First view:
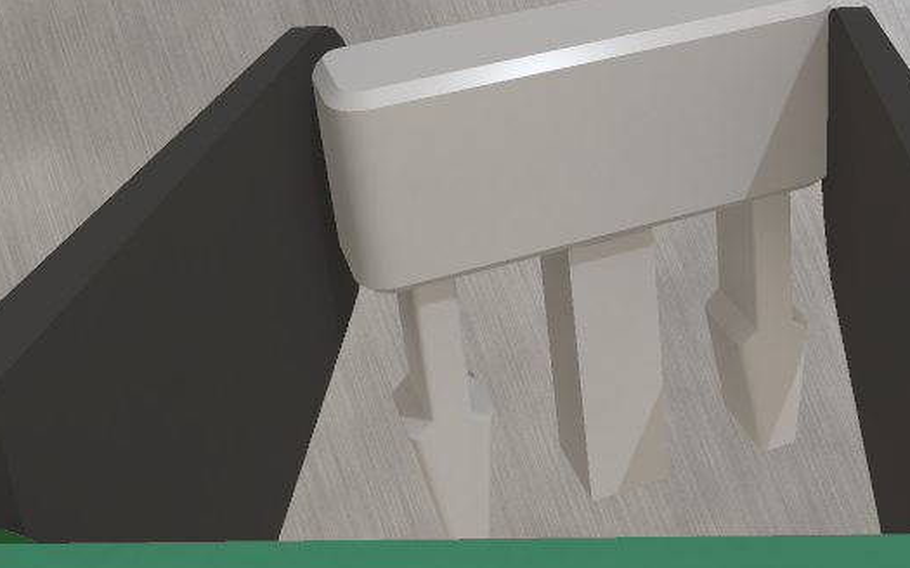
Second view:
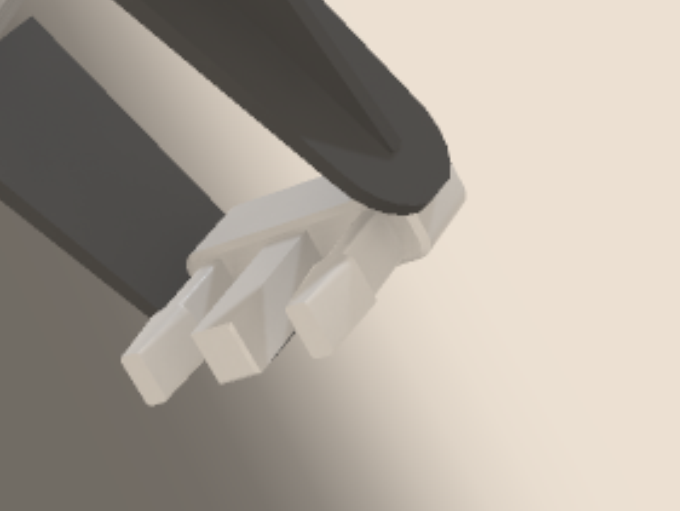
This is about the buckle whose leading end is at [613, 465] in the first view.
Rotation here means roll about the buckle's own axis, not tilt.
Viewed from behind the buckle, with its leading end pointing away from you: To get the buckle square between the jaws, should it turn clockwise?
Yes
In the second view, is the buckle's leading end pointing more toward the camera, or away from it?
Toward
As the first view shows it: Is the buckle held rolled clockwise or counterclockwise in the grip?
Counterclockwise
